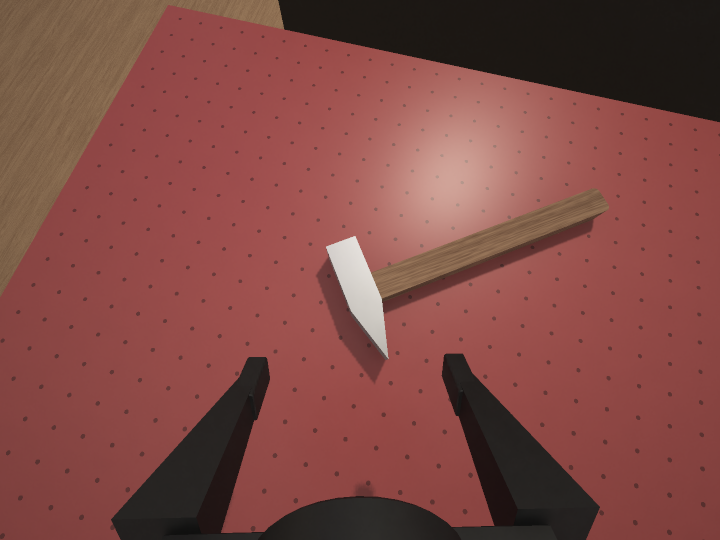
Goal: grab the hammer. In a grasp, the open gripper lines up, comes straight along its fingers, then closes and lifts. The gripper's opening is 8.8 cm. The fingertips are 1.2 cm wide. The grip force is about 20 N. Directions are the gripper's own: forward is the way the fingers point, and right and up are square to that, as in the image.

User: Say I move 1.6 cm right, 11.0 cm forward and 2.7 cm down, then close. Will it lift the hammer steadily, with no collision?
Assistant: Yes

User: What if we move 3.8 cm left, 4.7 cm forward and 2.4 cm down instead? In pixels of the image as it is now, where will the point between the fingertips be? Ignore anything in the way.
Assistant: (298, 350)

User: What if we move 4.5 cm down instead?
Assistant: (357, 430)
